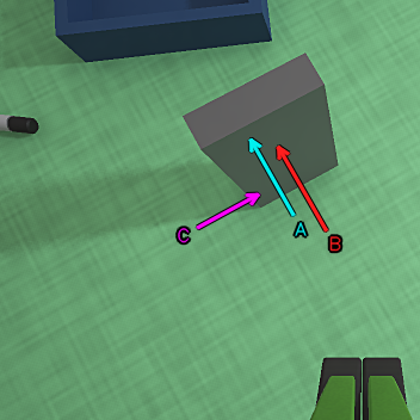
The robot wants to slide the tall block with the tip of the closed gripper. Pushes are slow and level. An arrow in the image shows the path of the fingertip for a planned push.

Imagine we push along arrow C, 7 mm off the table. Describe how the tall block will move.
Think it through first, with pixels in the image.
The push goes from [198, 227] to [257, 194].
In the image, it goes mostly right.
The center of mass is at [278, 146]. Projected to the push's height, it's at [292, 173].
The push's line passes through the center of mass.
Pushing right, through the center of mass, slides it with almost no turn.
Answer: It slides along with almost no turn.
